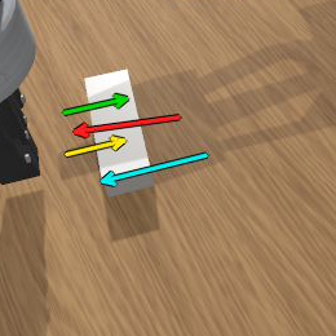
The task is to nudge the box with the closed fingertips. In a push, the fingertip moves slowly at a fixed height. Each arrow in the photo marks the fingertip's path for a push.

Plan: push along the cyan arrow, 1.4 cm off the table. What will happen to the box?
It slides, and turns clockwise by about 45° (seen from above).
